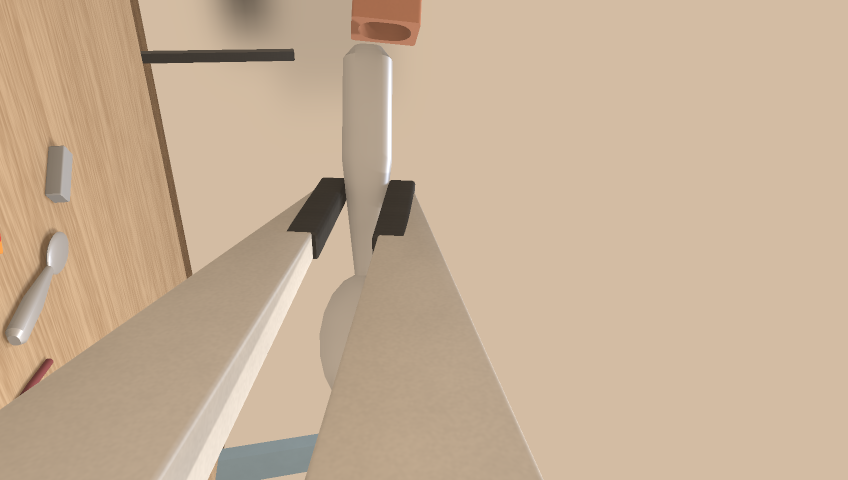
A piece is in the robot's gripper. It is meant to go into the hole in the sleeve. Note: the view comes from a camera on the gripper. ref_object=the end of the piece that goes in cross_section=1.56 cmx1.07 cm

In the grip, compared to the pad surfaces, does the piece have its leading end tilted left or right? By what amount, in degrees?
Left, 3°
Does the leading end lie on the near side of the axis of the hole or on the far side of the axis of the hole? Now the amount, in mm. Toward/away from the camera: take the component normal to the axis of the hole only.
Far side, 2.3 mm
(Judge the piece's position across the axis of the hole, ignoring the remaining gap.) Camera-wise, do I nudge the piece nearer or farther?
nearer
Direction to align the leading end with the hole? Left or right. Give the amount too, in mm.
Right, 5.0 mm
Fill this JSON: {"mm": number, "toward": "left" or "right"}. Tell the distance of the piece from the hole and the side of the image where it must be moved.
{"mm": 5.0, "toward": "right"}
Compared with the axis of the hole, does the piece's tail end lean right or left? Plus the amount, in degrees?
Right, 3°
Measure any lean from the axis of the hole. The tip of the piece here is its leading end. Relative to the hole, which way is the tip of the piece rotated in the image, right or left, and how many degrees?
Left, 3 degrees
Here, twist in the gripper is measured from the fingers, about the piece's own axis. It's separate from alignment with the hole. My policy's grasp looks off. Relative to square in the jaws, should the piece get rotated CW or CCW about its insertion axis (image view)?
CCW
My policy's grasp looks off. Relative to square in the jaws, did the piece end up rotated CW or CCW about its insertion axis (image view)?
CW
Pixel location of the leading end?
[367, 48]
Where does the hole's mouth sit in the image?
[384, 31]
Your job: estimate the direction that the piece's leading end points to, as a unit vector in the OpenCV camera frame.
[0.00, -1.00, 0.08]
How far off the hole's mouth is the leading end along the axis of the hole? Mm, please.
4.7 mm
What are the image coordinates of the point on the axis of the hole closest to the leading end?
[384, 46]
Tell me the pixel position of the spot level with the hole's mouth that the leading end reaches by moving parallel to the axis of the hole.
[368, 33]
